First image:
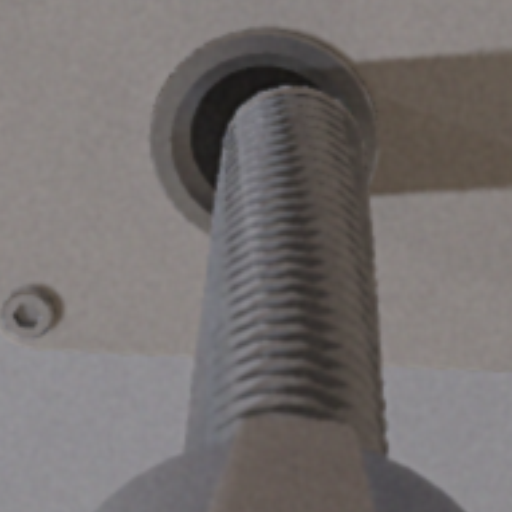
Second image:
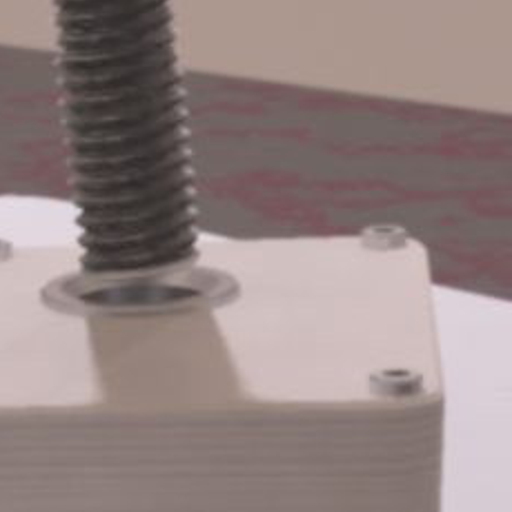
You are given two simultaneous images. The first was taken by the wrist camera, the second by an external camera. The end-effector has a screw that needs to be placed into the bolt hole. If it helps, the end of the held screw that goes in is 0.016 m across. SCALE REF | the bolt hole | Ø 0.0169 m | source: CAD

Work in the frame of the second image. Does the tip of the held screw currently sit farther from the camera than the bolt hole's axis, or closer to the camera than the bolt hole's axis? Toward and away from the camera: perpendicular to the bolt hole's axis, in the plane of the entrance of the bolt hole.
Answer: Closer
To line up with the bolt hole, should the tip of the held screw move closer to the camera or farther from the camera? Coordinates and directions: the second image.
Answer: Farther
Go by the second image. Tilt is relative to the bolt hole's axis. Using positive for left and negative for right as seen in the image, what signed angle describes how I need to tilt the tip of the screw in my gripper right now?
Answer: 5.7°
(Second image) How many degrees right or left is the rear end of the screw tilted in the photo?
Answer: 5.7° left.
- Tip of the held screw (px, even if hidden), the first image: (294, 150)
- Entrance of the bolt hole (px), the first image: (264, 143)
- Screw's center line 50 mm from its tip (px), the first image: (287, 399)
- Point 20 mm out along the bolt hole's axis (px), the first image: (260, 205)
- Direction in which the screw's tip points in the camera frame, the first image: [0.01, -0.35, 0.94]
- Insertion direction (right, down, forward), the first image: [0.00, -0.25, 0.97]
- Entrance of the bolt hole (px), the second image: (139, 284)
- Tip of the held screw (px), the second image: (140, 267)
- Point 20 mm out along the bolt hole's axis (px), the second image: (138, 132)
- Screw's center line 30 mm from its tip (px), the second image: (115, 36)
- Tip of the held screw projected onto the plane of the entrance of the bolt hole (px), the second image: (140, 290)
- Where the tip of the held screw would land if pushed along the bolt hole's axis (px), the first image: (294, 141)
